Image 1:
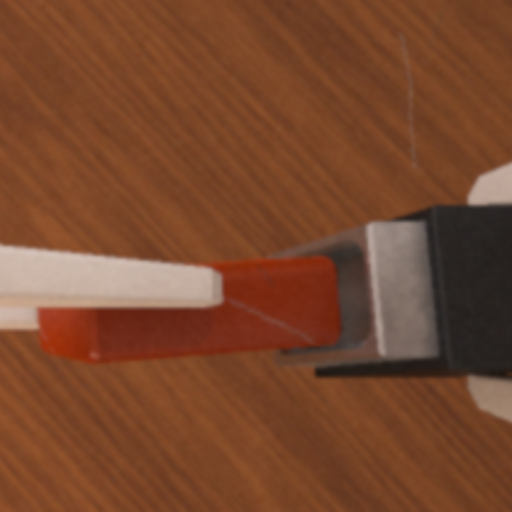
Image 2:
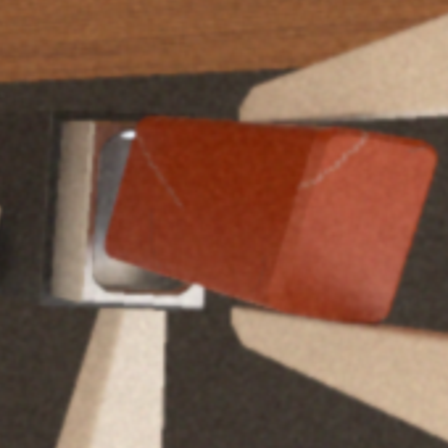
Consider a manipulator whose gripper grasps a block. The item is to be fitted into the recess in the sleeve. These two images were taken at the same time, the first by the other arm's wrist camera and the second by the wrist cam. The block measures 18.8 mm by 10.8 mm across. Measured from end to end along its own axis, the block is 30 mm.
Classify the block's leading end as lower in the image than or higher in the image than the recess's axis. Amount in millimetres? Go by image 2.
higher, 3 mm
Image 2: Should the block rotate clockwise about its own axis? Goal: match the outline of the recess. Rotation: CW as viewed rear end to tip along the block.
no
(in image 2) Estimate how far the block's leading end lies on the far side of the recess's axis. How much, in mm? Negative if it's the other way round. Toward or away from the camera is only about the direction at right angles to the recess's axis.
1
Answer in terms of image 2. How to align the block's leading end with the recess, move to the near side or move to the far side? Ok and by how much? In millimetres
near side, 1 mm
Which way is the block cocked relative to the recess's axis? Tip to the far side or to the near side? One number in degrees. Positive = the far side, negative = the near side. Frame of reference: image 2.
4
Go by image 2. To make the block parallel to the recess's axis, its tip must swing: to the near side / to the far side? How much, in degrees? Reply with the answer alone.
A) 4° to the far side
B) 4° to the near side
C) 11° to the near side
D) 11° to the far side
B
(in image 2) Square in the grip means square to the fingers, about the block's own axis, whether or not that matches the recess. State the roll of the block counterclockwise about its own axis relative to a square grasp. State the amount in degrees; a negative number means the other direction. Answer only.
-9
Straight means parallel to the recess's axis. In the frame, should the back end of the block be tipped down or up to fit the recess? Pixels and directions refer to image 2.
up
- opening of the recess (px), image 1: [316, 301]
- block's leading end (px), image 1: [294, 298]
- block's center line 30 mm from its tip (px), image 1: [61, 318]
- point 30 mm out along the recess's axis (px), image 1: [70, 304]
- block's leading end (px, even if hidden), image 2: [161, 193]
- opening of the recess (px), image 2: [148, 214]
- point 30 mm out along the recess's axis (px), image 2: [365, 237]
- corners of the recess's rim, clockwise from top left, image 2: [106, 136], [202, 139], [190, 292], [95, 288]
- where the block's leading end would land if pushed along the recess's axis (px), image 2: [155, 192]
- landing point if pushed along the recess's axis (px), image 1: [303, 298]
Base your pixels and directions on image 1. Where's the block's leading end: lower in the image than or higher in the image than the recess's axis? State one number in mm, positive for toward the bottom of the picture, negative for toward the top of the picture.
0
